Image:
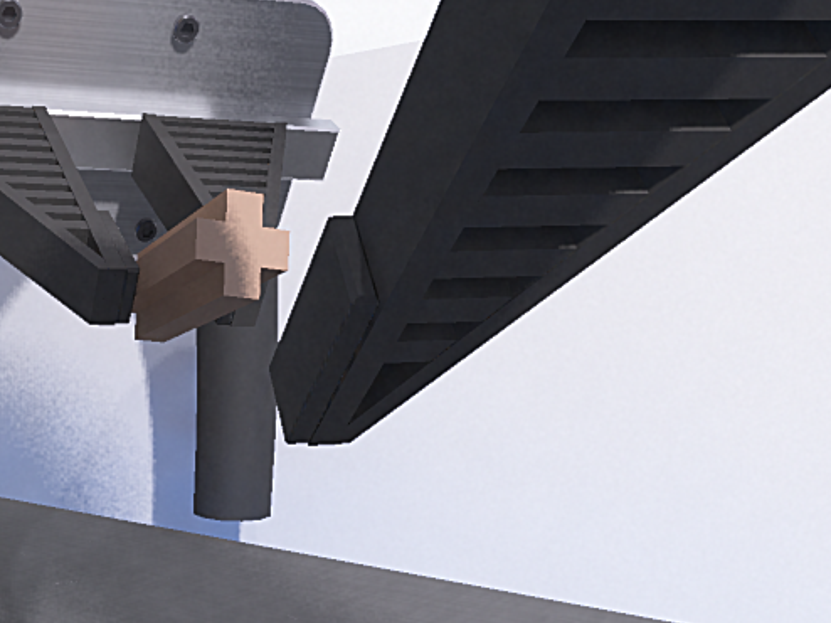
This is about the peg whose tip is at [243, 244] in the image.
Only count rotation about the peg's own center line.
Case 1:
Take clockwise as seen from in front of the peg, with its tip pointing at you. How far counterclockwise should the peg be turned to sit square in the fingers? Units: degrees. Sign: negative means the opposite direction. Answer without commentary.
4

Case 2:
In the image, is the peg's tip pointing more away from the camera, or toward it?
toward

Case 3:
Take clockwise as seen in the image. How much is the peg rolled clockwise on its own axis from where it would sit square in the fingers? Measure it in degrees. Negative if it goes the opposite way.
4

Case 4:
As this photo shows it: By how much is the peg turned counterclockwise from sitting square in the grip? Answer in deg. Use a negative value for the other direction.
-4
